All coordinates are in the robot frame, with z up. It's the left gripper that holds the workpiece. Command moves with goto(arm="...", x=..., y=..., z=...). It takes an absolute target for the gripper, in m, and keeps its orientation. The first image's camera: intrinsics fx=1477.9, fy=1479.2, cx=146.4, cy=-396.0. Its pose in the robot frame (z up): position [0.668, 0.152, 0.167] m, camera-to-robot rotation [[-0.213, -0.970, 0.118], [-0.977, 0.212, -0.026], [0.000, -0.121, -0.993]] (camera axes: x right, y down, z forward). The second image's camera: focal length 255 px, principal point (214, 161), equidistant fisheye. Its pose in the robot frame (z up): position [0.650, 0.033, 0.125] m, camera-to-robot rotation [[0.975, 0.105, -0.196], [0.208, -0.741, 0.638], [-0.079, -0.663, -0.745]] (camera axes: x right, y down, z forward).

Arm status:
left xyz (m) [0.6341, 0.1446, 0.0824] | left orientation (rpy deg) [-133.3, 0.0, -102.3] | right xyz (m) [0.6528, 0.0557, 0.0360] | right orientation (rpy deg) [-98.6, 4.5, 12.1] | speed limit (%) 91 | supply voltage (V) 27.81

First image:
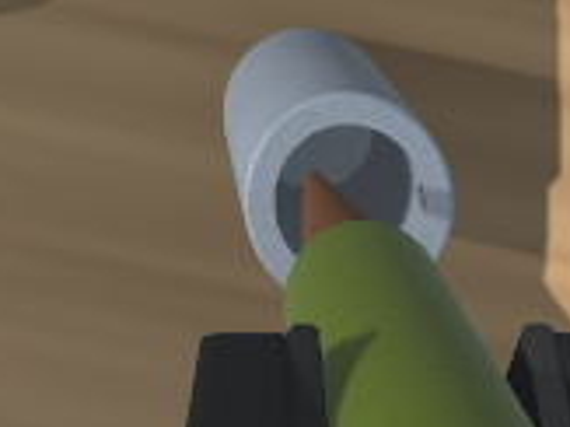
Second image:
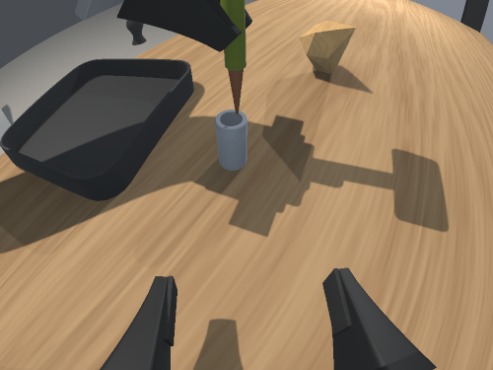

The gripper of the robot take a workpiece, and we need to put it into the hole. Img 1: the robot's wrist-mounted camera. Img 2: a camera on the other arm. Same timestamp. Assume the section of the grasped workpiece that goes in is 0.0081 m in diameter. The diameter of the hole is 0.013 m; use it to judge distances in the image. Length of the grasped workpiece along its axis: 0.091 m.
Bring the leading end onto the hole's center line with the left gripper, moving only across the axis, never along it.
goto(arm="left", x=0.6312, y=0.1419, z=0.0824)
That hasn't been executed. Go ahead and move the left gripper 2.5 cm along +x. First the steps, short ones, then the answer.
Now at [0.6341, 0.1446, 0.0824]
Move by [0.0250, 0.0000, 0.0000]
x: 0.6341 + 0.0250 = 0.6591
y: 0.1446 + 0.0000 = 0.1446
z: 0.0824 + 0.0000 = 0.0824
Final answer: goto(arm="left", x=0.6591, y=0.1446, z=0.0824)
